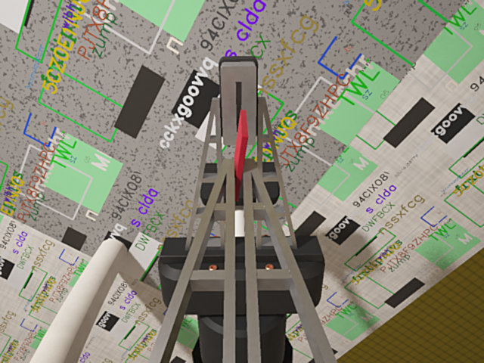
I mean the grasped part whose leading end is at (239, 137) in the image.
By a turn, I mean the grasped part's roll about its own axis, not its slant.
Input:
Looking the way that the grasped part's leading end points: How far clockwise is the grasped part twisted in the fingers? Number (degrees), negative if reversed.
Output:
9
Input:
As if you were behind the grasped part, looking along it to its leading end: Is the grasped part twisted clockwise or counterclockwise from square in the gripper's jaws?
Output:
clockwise
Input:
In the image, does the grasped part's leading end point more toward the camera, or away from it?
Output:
away
